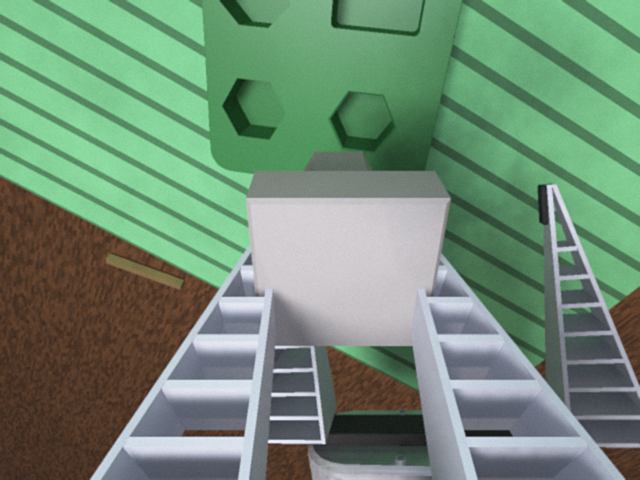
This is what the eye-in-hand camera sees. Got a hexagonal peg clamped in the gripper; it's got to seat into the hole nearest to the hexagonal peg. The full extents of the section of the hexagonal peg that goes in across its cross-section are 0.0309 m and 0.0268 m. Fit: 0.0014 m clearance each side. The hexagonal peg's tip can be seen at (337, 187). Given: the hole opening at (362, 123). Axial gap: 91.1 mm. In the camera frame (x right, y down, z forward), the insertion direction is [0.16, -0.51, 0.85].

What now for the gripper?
Tilt the hexagonal peg's back end 9.1° left, pivoting on its tip. Turn it 4.5° clockwise, as seen from its back end. Move the hexagonal peg 2.3 mm right and 3.1 mm away from the camera. Then push it straight in.
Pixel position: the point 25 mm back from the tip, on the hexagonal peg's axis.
(340, 223)
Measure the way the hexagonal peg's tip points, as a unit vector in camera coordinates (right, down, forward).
[0.00, -0.53, 0.85]
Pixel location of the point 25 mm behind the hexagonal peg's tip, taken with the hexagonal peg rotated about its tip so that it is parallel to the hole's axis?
(326, 222)
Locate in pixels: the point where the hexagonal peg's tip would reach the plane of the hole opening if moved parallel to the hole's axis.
(359, 116)
